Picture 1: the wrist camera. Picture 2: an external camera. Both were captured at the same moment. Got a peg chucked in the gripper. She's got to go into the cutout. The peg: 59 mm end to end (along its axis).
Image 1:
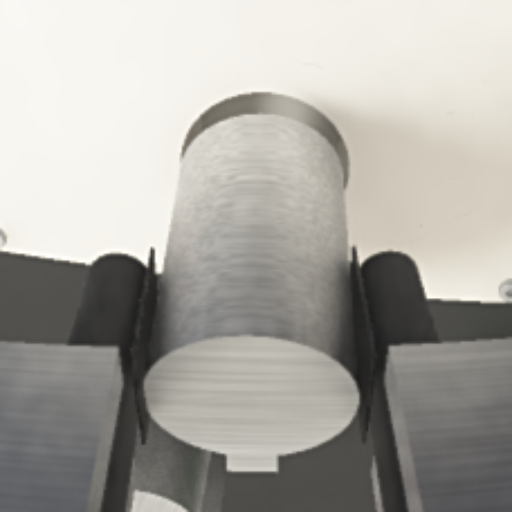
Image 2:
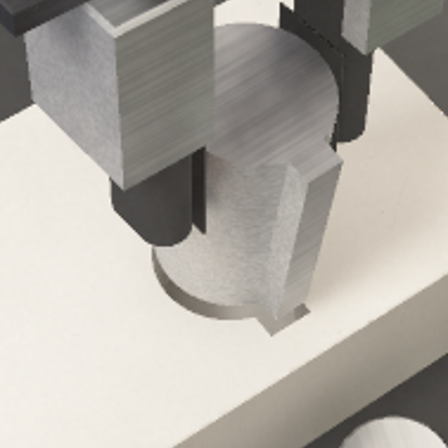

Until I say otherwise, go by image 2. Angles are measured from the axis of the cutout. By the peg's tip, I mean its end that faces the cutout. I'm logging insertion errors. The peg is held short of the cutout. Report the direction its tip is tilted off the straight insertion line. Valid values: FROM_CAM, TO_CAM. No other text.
FROM_CAM

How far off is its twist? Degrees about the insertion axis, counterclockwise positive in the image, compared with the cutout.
+3.6

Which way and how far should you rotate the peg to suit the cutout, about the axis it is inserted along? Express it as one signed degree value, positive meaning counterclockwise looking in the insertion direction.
-3.6°

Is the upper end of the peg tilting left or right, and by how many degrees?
Right, 6.3 degrees

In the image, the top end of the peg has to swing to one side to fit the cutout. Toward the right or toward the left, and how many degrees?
Toward the left, 6.3°
